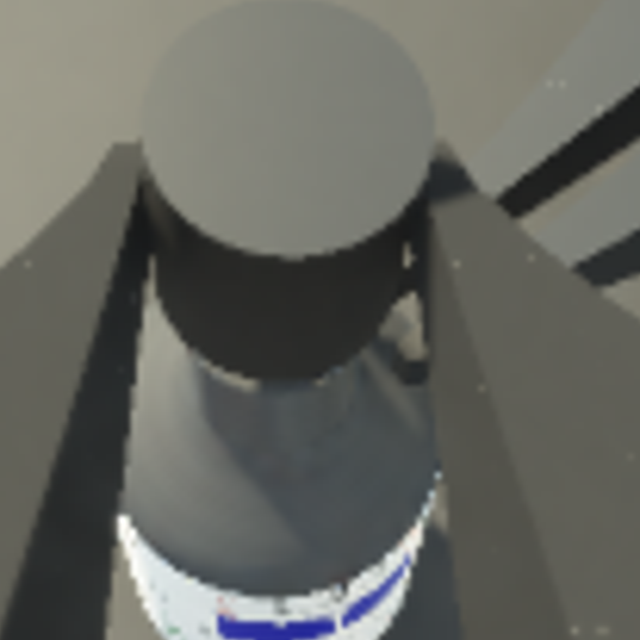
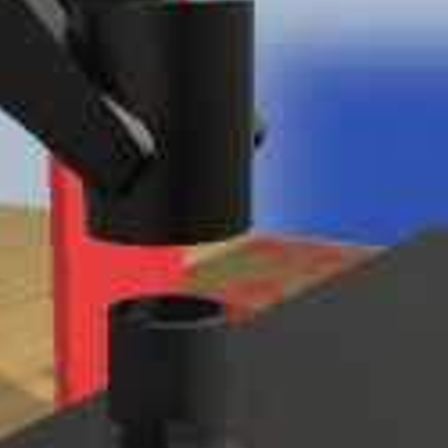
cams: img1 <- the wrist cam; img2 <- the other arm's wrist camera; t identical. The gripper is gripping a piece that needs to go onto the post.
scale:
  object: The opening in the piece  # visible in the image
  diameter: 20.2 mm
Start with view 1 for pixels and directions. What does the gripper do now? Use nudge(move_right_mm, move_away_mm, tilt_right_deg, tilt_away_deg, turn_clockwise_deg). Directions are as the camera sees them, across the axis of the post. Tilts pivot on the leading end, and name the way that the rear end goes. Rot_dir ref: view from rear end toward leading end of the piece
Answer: nudge(-0.2, 0.2, -2, 1, 0)
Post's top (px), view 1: (273, 310)
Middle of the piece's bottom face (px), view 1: (275, 266)
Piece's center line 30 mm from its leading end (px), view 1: (287, 124)
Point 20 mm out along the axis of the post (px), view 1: (273, 229)
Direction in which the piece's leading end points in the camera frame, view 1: [-0.02, 0.45, 0.89]
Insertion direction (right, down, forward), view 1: [0.01, 0.47, 0.88]
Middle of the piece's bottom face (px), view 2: (168, 228)
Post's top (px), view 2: (169, 308)
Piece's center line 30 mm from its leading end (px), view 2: (163, 7)
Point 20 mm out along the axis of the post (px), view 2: (170, 172)
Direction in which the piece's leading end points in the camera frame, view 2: [0.04, 0.93, 0.38]
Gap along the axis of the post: 12 mm
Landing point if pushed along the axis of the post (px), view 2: (168, 308)
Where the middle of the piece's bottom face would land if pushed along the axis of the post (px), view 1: (275, 312)
